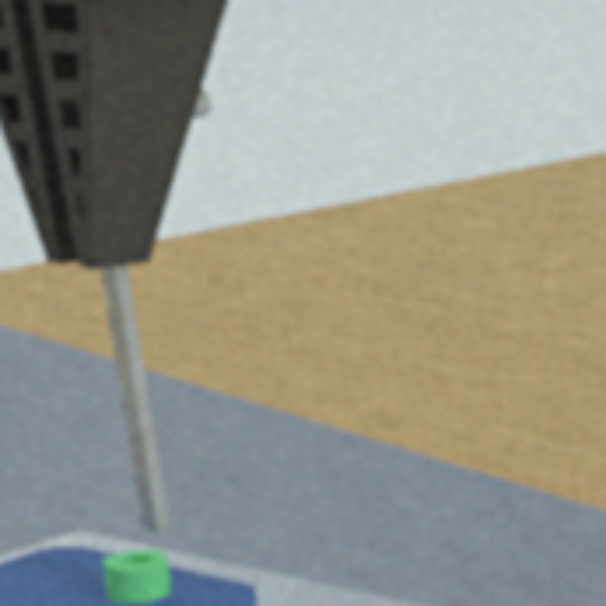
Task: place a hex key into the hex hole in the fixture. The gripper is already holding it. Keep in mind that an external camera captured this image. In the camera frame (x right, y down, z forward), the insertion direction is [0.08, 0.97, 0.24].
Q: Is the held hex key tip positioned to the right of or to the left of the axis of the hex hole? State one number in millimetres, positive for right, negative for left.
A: 3.7
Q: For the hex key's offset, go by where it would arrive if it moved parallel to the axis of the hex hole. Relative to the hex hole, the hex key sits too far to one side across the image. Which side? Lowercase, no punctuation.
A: right
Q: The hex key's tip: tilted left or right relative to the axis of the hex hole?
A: Right
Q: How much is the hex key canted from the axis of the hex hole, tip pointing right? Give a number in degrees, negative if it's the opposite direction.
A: 3.7
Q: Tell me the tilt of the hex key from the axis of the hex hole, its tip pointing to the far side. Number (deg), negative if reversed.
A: -1.7
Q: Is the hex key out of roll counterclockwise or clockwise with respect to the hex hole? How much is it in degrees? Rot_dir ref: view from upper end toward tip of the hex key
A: Can't tell exactly from this view: probably between 48.0° clockwise and 7.0° counterclockwise. I'd look again from closer, or from another side.
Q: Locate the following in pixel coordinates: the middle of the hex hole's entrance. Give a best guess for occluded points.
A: (135, 559)
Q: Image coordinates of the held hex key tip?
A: (156, 527)
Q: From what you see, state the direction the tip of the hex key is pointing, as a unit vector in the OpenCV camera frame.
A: [0.15, 0.97, 0.21]
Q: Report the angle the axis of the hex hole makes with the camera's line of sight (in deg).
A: 73.5
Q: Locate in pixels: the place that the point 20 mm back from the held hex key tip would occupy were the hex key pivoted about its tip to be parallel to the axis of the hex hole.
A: (144, 403)
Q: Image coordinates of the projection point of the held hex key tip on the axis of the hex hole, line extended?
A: (132, 532)
